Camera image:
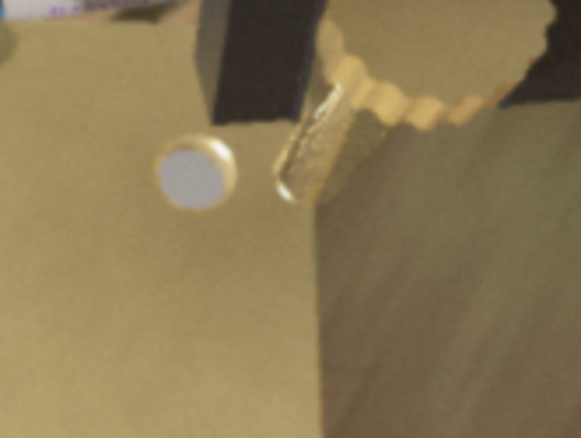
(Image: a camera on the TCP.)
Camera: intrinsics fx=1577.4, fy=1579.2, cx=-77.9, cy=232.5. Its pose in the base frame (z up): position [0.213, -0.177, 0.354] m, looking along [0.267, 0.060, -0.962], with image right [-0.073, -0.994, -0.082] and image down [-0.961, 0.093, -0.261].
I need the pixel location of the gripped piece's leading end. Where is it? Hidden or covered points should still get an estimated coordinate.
(307, 174)
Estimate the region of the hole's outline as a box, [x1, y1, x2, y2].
[159, 139, 230, 207]
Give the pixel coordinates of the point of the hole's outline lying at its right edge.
(230, 173)
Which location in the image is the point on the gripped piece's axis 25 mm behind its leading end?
(360, 104)
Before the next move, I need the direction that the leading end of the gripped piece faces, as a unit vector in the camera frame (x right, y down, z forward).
[0.03, 0.25, 0.97]
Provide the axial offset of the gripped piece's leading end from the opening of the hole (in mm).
8.0
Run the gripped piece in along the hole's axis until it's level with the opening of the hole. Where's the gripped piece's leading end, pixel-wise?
(292, 194)
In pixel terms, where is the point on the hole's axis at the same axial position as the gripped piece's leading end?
(205, 153)
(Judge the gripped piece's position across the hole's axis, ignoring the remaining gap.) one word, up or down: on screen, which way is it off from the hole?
down
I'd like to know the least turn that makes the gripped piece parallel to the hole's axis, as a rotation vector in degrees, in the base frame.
[1, 1, 0]
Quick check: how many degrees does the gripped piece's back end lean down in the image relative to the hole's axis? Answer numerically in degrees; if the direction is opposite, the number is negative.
1
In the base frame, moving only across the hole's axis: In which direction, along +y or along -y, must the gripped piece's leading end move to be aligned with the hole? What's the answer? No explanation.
+y
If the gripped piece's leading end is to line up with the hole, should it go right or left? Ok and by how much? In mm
11.7 mm left
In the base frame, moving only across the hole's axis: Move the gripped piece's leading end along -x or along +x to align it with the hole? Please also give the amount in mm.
3.5 mm +x
